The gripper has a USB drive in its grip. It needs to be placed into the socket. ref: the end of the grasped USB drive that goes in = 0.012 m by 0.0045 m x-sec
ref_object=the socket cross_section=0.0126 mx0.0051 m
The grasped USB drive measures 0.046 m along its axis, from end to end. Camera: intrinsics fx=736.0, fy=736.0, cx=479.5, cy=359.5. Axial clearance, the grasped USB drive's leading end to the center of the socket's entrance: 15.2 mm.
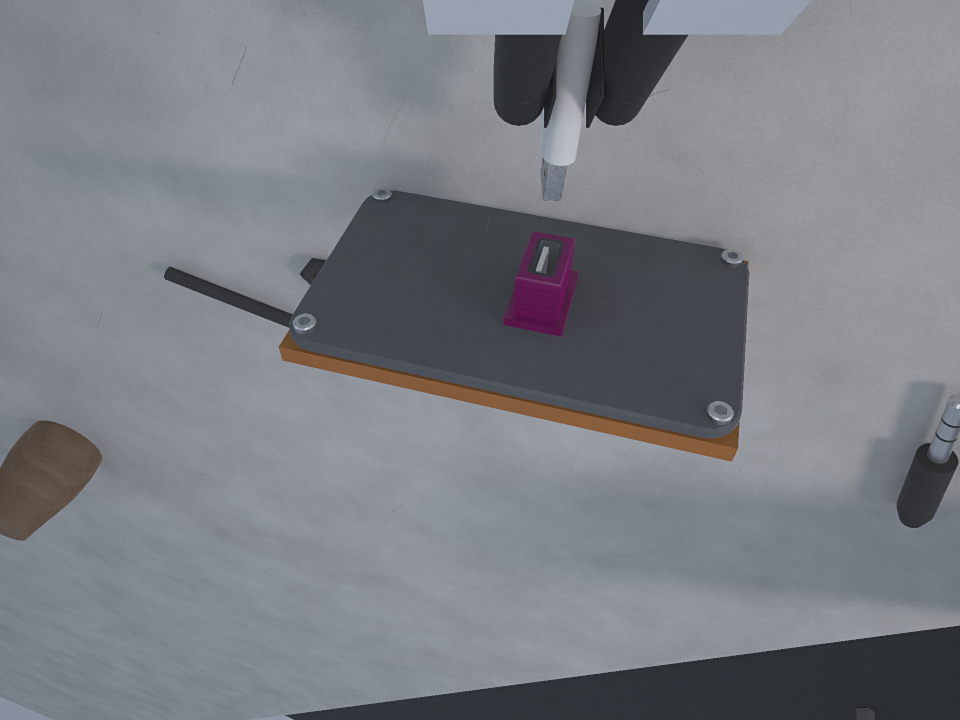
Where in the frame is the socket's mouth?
[546, 256]
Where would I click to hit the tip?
[550, 186]
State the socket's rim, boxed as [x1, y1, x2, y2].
[530, 239, 560, 274]
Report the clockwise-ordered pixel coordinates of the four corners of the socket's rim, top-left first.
[541, 239], [560, 243], [550, 274], [530, 271]
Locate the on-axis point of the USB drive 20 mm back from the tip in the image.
[561, 113]
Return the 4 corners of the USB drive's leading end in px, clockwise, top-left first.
[540, 171], [557, 172], [561, 201], [542, 200]
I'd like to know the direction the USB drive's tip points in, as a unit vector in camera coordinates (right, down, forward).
[-0.06, 0.65, 0.76]
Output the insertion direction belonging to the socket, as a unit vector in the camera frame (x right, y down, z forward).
[-0.01, 0.66, 0.75]
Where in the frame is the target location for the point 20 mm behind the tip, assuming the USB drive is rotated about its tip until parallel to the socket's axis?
[557, 112]
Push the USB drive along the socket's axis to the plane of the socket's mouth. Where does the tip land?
[545, 234]
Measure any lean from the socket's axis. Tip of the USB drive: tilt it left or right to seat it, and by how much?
Right by 3°
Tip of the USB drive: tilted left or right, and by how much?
Left by 3°
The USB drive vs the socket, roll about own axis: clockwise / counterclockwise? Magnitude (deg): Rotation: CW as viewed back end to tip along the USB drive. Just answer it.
15° counterclockwise
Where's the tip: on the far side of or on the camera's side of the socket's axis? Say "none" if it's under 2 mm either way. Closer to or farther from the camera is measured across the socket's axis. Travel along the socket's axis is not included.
Far side
